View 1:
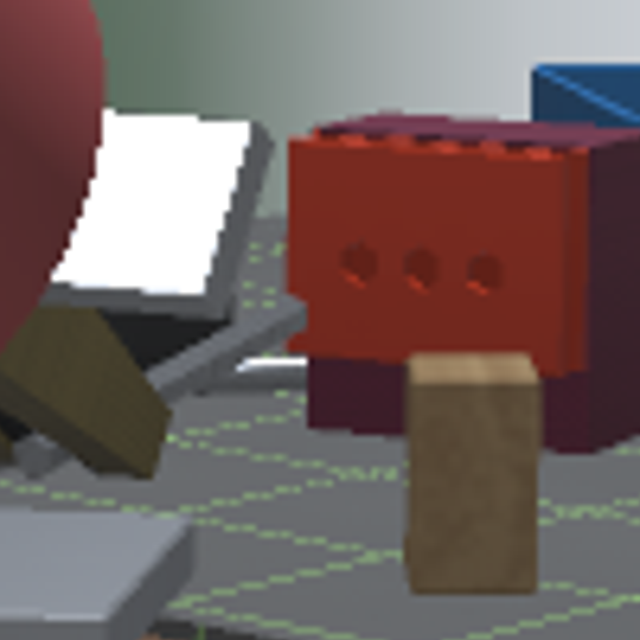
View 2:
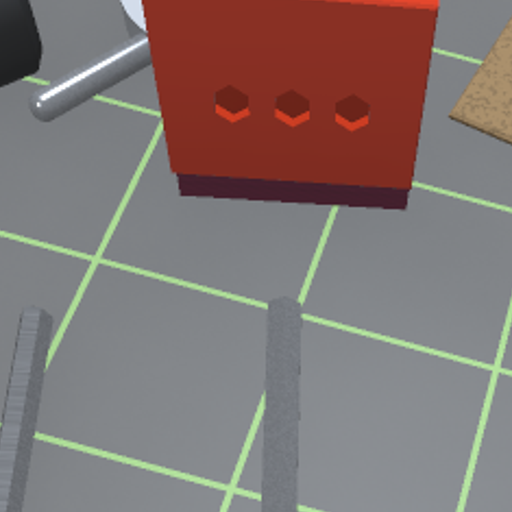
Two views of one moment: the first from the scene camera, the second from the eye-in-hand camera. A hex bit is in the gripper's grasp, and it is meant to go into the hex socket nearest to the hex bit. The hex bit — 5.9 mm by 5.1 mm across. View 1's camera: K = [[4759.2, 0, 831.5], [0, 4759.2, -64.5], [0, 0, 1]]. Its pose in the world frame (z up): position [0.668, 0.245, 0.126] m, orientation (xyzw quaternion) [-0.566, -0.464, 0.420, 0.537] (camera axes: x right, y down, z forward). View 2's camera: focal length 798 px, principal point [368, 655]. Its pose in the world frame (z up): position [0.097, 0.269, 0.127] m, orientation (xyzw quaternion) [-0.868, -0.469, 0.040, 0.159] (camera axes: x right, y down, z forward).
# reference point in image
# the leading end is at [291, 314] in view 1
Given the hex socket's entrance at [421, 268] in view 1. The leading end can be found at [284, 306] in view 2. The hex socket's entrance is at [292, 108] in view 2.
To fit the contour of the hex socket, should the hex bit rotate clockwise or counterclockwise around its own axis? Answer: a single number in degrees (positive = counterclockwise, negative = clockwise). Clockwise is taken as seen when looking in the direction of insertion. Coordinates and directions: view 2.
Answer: 0
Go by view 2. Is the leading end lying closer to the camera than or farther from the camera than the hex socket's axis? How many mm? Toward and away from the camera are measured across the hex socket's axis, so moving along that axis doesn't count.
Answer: Farther, 1 mm
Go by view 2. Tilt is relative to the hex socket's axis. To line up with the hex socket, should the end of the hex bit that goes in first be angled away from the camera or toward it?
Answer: away
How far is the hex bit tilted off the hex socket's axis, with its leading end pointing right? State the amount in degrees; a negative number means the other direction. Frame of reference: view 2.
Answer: 0
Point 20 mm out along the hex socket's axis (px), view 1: [359, 285]
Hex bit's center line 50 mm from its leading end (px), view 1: [109, 415]
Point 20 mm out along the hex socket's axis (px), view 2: [289, 199]
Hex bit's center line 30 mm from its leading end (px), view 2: [279, 488]
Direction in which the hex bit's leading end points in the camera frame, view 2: [0.01, -0.98, 0.19]
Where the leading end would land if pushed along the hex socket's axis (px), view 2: [291, 116]
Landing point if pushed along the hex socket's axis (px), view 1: [421, 277]
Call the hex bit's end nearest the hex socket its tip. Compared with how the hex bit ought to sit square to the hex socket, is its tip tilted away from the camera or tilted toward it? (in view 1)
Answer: Toward it
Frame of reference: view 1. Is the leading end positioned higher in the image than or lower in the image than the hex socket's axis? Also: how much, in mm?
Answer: Lower, 1 mm
